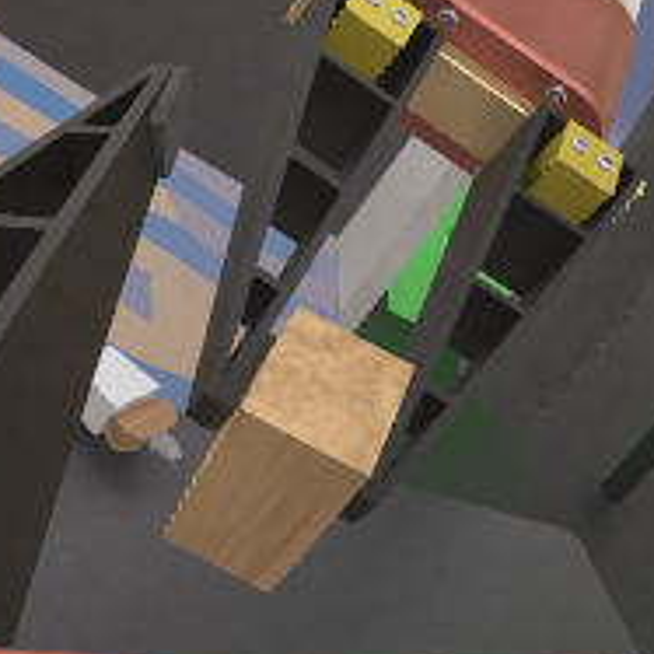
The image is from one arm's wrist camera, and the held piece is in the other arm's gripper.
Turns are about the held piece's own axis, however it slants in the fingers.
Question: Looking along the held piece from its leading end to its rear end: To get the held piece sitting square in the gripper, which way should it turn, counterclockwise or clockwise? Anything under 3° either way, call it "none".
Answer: Clockwise
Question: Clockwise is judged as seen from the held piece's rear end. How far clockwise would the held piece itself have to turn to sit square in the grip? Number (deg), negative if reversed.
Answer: -7
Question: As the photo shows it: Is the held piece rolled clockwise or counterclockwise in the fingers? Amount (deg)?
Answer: Counterclockwise, 7°
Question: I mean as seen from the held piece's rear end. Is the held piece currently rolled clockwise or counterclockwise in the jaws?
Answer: Clockwise
